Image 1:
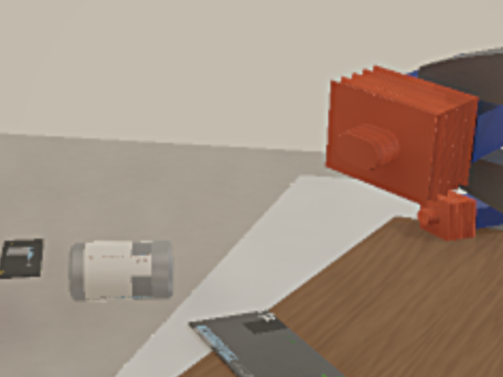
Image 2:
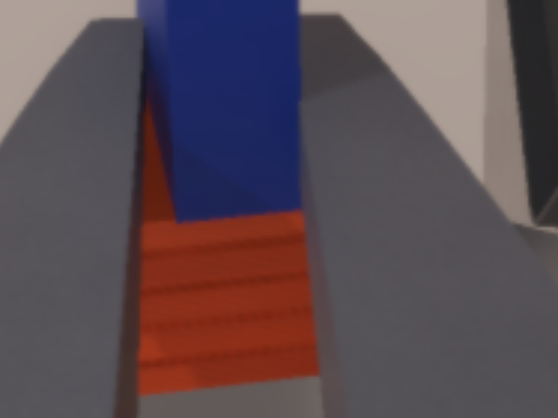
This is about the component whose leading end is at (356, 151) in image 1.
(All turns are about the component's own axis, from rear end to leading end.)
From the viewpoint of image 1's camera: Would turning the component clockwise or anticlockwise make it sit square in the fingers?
Anticlockwise
